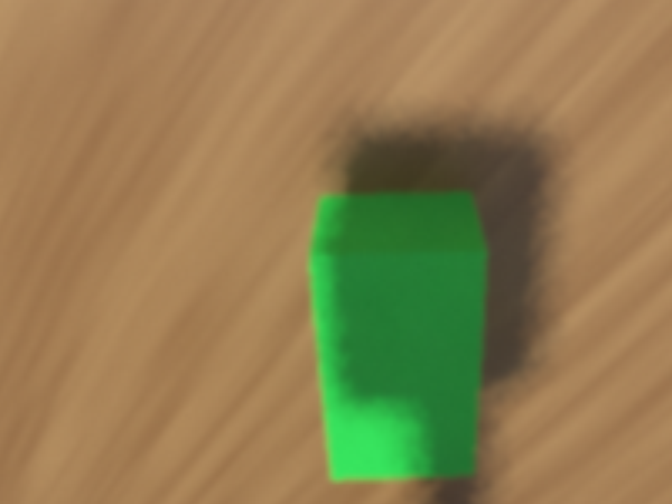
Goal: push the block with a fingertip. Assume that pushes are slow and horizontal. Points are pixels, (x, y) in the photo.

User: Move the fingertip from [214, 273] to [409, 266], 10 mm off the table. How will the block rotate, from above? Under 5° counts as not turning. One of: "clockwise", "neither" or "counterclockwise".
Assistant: clockwise
